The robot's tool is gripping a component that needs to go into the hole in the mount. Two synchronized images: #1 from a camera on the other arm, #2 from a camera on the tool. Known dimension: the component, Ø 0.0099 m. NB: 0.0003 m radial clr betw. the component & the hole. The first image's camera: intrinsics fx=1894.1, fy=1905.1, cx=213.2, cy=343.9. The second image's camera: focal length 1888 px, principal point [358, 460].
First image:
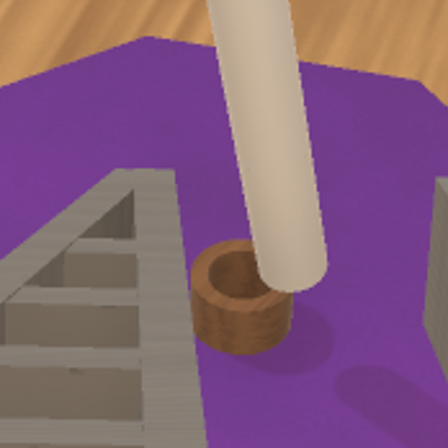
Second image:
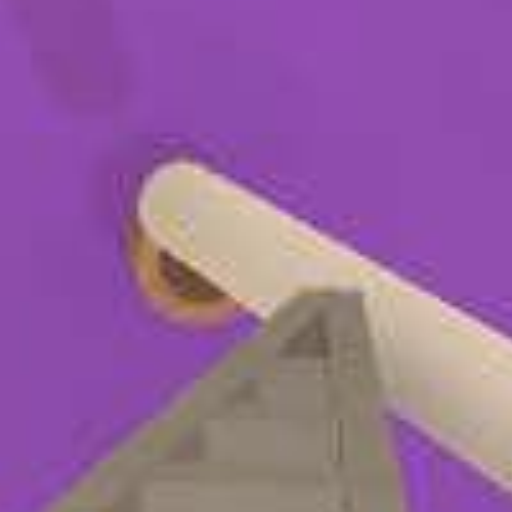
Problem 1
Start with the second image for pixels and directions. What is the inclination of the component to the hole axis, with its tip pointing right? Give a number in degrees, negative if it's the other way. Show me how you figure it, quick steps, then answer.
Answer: Tip at [181, 206]
50 mm back along its center line: [369, 324]
If it were straight, that would be at [262, 333]
The difference has a component of 109.5 px right
At about 11.17 px/mm, that's 109.5 / 11.17 = 9.8 mm
Its rear end leans asin(9.8 / 50) = 11° that way, so its tip points left
So: -11

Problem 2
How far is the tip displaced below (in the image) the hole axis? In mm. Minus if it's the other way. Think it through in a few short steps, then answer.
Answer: Tip at [181, 206], hole at [202, 261]
Gap along the axis ≈ 8.0 mm
Pushed straight in, it lands at [171, 190]
Its miss has a component of 72.7 px up in the image
Scale that way ≈ 8.45 px/mm
Offset = 72.7 / 8.45 = 8.6 mm
So: -8.6
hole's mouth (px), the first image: [242, 274]
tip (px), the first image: [293, 265]
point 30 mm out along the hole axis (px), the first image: [252, 114]
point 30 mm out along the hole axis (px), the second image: [247, 334]
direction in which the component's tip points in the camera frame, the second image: [-0.41, -0.33, 0.85]
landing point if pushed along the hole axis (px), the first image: [289, 306]

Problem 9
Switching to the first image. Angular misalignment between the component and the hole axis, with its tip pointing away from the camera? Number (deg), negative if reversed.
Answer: 5

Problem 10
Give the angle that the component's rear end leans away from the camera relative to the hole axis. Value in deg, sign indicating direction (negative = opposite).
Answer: -5

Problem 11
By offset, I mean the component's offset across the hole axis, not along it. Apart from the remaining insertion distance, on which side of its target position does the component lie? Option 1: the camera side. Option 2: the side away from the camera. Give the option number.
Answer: 1
